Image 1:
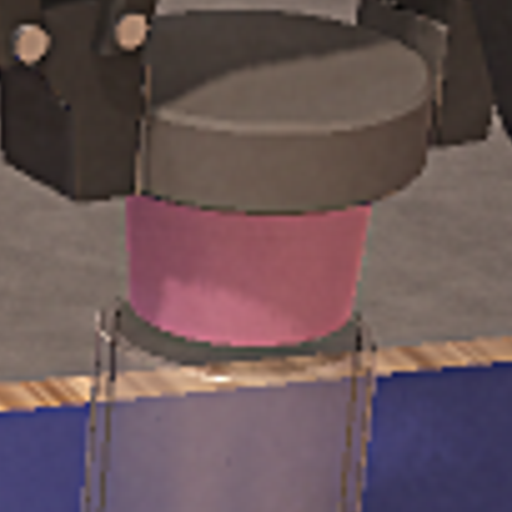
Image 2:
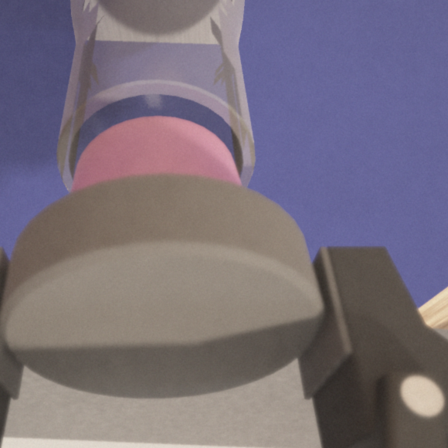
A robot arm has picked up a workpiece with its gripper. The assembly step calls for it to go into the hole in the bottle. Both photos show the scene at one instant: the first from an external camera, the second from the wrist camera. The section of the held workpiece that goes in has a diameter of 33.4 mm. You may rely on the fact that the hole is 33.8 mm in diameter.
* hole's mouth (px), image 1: (237, 328)
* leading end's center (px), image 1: (240, 301)
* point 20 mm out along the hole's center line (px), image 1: (249, 189)
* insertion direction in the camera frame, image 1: [-0.04, 0.90, 0.43]
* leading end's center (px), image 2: (156, 185)
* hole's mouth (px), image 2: (156, 171)
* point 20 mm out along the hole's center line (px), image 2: (155, 253)
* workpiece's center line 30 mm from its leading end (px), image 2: (161, 323)
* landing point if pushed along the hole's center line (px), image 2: (156, 170)
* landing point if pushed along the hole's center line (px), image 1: (237, 329)
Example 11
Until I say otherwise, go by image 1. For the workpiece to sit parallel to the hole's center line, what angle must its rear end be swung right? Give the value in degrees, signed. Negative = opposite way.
1
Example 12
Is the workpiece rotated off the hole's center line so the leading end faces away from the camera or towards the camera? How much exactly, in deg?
away, 2°
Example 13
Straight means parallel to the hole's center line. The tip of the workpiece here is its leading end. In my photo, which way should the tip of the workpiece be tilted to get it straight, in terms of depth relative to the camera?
Toward the camera
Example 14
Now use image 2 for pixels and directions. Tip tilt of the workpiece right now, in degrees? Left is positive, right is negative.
+2°
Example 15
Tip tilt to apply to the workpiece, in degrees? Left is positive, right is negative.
-2°
